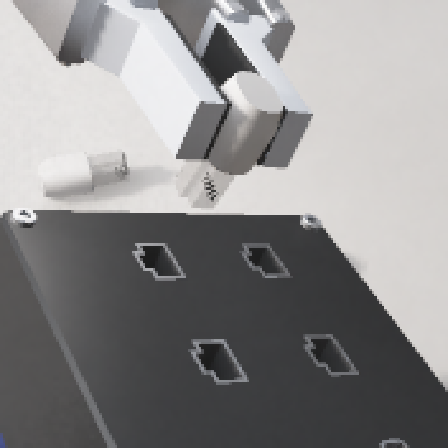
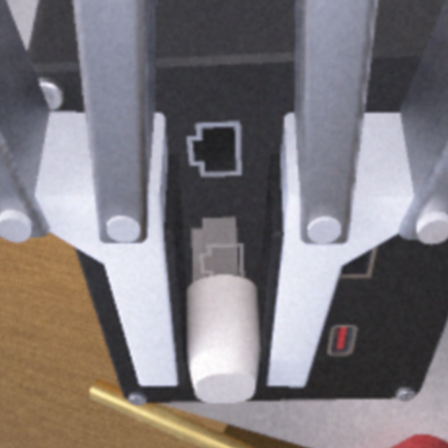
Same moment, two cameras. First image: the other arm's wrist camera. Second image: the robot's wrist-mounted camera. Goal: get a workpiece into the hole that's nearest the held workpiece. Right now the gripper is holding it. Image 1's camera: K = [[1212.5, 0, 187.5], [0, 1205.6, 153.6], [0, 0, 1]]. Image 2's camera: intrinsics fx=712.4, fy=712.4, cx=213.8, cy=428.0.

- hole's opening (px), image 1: [160, 260]
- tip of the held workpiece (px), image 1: [194, 192]
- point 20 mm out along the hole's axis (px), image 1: [187, 201]
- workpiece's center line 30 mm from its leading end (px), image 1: [250, 106]
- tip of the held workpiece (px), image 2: [218, 234]
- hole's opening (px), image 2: [219, 150]
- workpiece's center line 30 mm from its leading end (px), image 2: [224, 366]
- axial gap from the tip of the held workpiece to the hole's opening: 23.9 mm
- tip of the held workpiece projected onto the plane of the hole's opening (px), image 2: [219, 153]
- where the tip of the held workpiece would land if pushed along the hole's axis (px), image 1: [162, 263]
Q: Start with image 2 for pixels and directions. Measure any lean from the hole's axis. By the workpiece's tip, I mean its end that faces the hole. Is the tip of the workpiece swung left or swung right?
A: It's swung left.
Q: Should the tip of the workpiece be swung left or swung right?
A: It should be swung right.
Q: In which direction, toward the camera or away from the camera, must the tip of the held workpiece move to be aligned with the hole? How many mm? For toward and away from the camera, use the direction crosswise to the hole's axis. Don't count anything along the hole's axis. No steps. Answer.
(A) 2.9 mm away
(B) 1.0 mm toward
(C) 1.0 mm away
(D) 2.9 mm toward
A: B
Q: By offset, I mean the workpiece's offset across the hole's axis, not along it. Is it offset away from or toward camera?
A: Away
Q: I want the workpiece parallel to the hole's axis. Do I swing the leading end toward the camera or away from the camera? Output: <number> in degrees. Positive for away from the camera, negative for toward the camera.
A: 8
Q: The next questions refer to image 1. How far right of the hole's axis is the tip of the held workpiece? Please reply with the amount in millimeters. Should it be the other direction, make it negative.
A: 0.6
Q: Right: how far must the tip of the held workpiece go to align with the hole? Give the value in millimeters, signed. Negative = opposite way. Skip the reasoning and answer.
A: -0.6
